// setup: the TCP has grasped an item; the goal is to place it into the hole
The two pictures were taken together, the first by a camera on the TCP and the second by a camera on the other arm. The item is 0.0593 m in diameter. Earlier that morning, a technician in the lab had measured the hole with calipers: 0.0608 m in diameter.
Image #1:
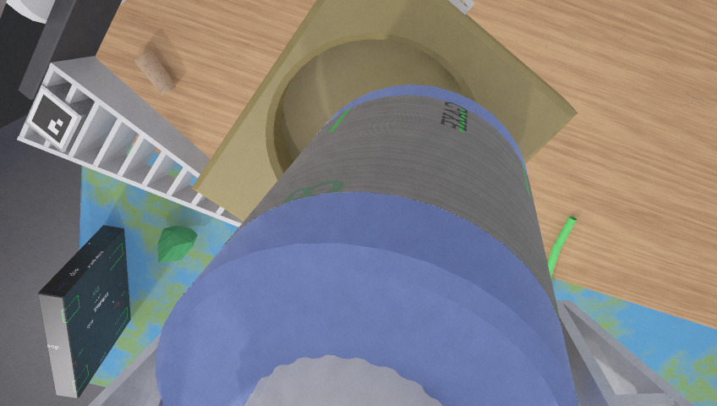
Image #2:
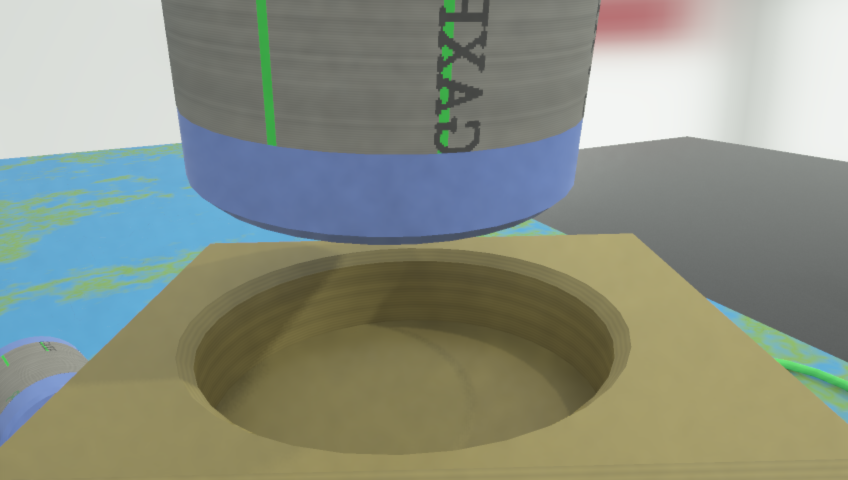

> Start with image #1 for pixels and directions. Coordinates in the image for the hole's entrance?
(372, 144)
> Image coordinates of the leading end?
(413, 192)
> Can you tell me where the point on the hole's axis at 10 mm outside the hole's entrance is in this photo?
(371, 158)
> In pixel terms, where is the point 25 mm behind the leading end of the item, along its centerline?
(401, 239)
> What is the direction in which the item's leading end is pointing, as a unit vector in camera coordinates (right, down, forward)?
[0.20, -0.44, 0.88]
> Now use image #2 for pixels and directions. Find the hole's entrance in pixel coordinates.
(405, 317)
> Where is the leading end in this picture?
(384, 169)
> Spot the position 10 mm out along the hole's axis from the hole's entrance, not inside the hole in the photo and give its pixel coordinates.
(403, 254)
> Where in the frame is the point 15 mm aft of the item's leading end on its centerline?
(385, 74)
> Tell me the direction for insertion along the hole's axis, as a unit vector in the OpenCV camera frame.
[0.02, 0.95, 0.31]
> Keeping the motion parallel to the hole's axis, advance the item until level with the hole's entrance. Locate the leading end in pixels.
(389, 285)
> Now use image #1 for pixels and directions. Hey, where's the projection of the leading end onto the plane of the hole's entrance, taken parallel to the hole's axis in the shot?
(411, 161)
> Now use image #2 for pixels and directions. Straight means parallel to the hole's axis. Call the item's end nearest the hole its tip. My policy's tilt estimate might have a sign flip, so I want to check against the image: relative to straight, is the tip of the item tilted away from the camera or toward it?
The tip is tilted away from the camera.
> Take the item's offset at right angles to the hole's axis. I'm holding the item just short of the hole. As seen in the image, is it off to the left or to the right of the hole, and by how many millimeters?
To the left, 2 mm
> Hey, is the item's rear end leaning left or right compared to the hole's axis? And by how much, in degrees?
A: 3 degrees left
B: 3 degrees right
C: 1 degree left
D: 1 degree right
B
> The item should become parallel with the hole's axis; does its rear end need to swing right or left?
Left
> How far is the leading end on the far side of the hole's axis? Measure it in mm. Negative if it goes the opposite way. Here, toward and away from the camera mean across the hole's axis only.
13
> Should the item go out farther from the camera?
No
